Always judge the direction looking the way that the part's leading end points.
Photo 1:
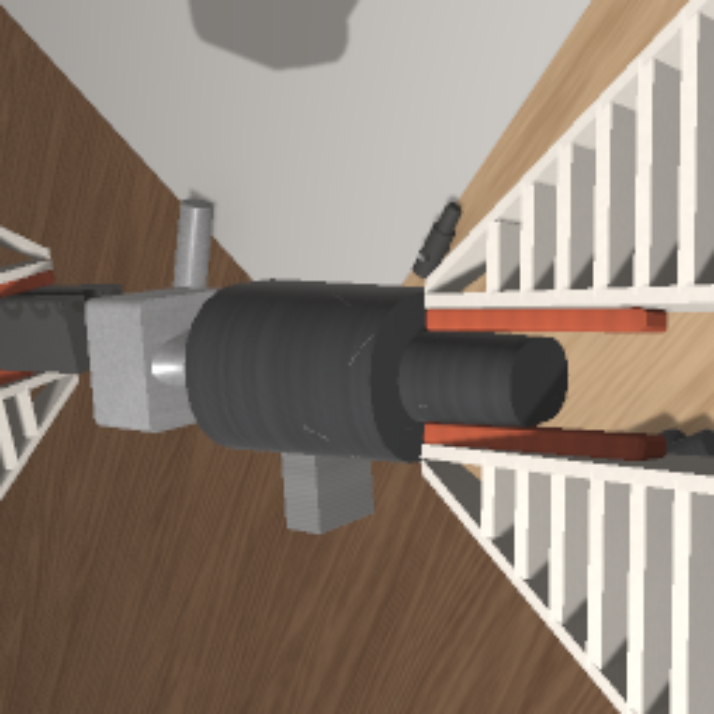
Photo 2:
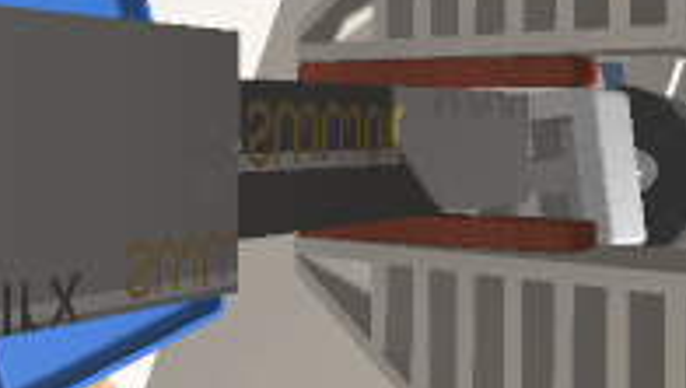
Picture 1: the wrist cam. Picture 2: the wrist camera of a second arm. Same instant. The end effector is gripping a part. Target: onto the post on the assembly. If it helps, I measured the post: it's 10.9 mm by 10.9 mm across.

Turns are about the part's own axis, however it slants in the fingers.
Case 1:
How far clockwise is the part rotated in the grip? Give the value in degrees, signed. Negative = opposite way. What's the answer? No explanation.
-9
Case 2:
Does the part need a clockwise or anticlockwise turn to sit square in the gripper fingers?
clockwise
